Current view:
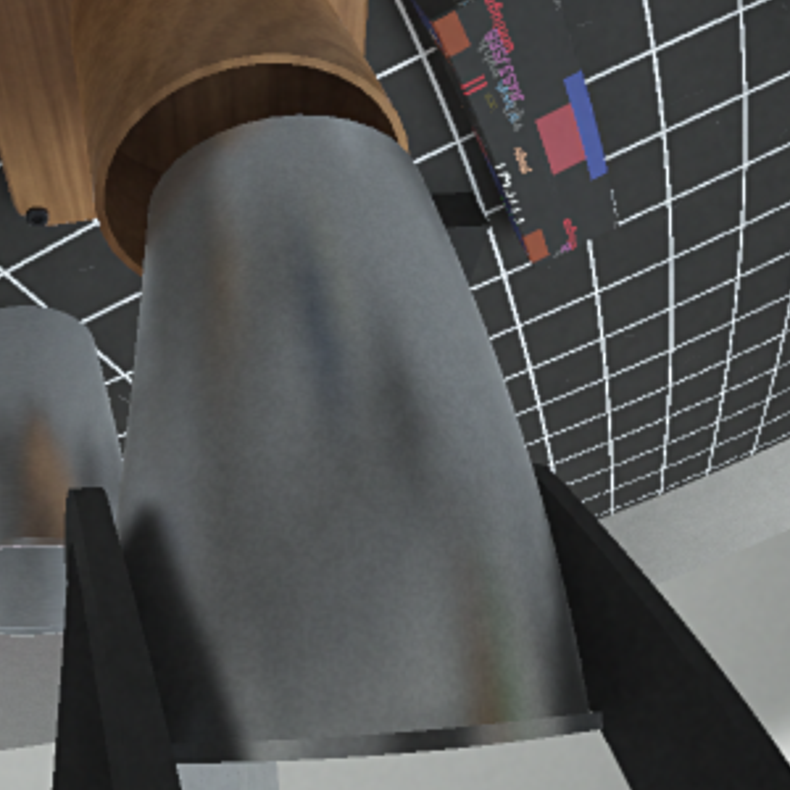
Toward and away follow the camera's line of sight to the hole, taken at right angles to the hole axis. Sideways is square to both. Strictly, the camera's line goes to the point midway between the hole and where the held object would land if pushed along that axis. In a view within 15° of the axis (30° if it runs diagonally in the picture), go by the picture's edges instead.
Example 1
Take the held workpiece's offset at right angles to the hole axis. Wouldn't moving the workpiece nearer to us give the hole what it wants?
Yes
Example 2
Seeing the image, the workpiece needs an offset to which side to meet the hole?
The left
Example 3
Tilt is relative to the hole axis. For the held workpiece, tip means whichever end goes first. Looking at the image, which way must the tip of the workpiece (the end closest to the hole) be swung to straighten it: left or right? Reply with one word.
left
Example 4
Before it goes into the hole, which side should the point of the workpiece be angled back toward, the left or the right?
It should be angled back toward the left.
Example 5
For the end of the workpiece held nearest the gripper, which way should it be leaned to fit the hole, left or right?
right
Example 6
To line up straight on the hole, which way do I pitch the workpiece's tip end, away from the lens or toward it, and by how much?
Away from the lens, 7°
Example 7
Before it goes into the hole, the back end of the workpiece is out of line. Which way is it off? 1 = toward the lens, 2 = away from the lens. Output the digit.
2
